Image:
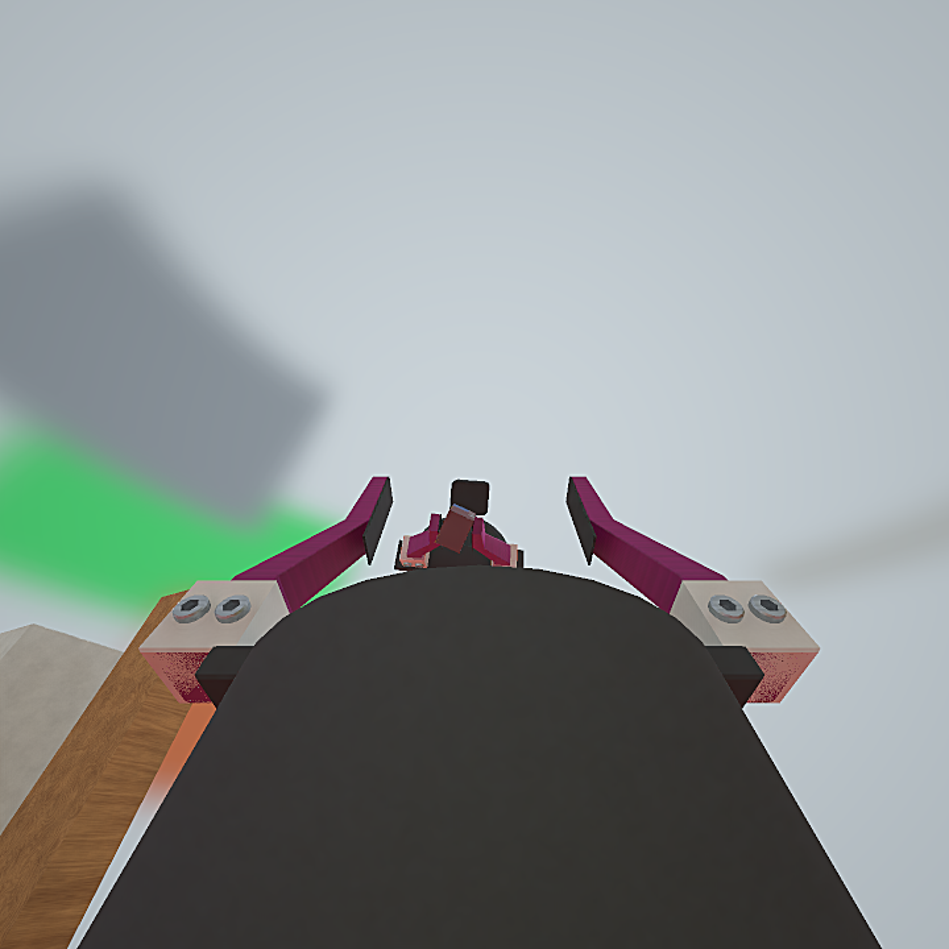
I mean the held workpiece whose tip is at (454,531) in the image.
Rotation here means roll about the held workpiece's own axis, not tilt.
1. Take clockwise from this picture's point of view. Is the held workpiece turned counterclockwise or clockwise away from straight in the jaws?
Clockwise
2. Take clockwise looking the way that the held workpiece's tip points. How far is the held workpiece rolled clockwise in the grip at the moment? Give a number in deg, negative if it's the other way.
-20
